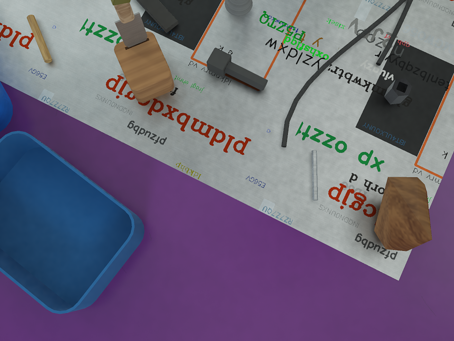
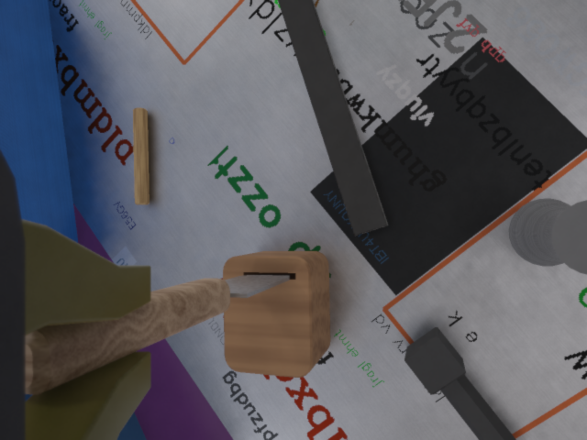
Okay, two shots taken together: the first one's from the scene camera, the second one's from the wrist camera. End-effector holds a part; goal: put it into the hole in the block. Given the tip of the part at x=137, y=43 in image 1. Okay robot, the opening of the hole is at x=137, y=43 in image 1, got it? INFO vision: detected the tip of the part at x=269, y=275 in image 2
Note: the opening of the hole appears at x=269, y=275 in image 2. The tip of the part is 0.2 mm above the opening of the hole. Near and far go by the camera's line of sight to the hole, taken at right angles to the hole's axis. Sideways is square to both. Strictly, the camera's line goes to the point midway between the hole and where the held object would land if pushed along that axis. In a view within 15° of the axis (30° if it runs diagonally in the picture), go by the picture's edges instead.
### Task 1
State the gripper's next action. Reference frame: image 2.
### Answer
It's lined up and straight, so guide it straight in.
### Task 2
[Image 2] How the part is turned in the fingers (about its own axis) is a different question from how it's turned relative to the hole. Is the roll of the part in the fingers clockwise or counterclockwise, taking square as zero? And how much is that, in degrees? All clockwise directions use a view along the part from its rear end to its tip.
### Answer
Counterclockwise, 1 degree
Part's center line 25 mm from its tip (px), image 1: x=133, y=32
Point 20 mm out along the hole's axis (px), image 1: x=133, y=35
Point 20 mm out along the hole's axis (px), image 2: x=252, y=281
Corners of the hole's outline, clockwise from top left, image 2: x=243, y=272, x=295, y=273, x=295, y=279, x=243, y=278
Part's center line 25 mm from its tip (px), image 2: x=248, y=283
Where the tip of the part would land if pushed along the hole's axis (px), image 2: x=269, y=275
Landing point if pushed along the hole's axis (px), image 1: x=137, y=43
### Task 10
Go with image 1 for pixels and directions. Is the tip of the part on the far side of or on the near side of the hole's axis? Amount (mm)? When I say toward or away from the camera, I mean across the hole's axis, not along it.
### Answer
0.0 mm
